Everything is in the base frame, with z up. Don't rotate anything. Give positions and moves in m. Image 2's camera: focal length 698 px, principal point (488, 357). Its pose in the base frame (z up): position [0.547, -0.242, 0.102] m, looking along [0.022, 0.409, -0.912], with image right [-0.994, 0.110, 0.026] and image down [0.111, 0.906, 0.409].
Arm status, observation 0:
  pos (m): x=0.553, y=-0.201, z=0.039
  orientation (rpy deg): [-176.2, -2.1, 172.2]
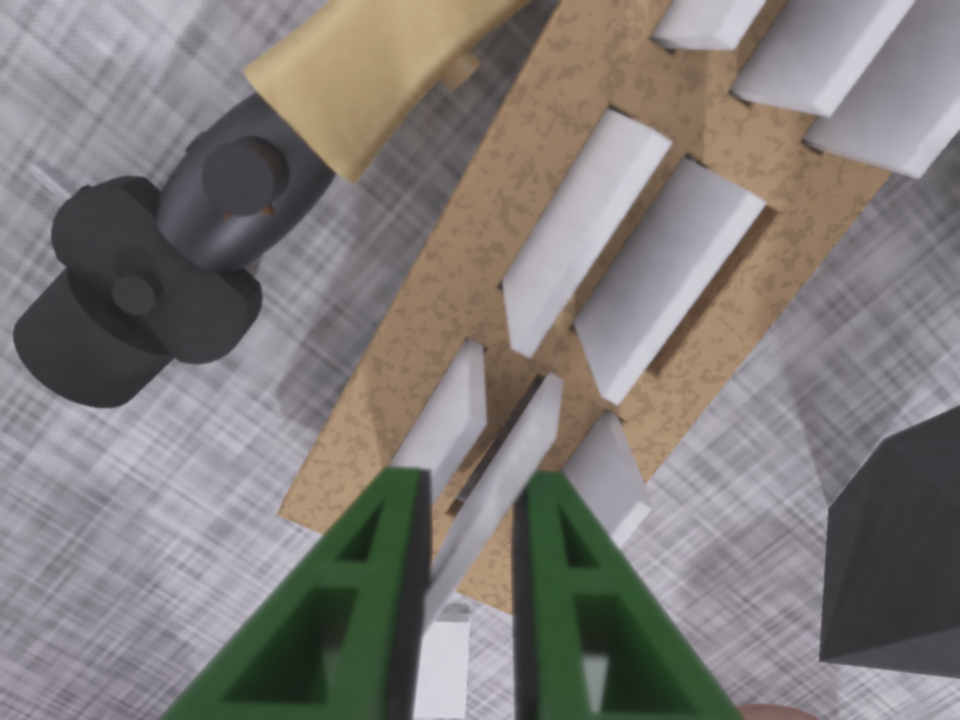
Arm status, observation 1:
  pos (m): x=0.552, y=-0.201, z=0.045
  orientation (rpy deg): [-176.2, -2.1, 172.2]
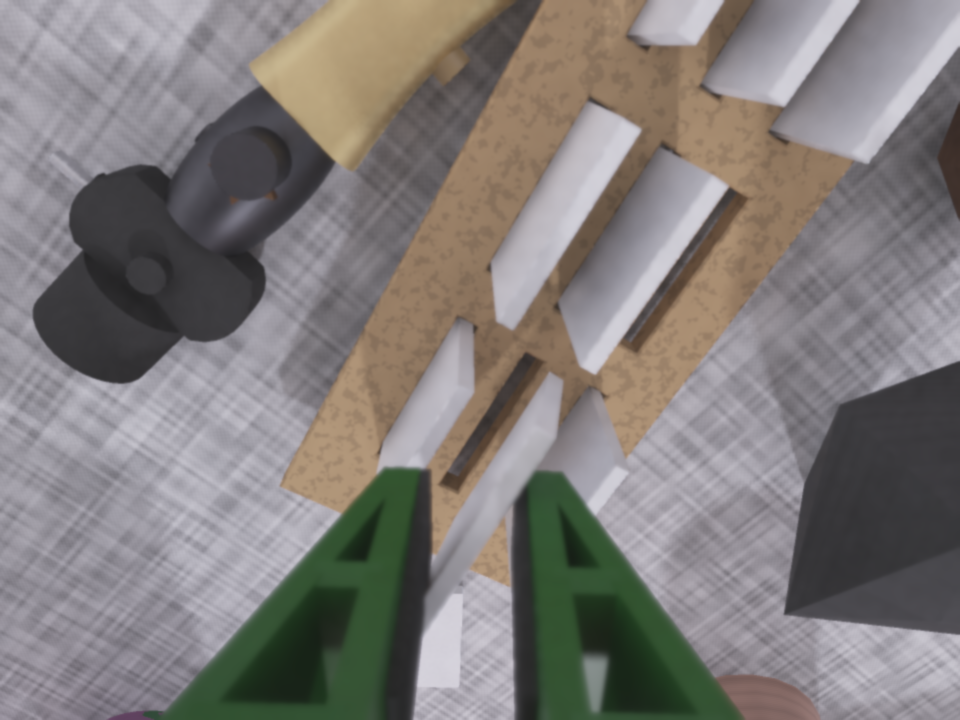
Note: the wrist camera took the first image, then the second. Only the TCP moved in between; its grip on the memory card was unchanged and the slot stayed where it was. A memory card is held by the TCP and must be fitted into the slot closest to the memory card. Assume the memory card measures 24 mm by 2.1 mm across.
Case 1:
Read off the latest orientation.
[-176.2, -2.1, 172.2]

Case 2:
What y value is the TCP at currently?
-0.201 m

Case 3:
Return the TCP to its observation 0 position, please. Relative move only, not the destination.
x=0.001, y=0.000, z=-0.006
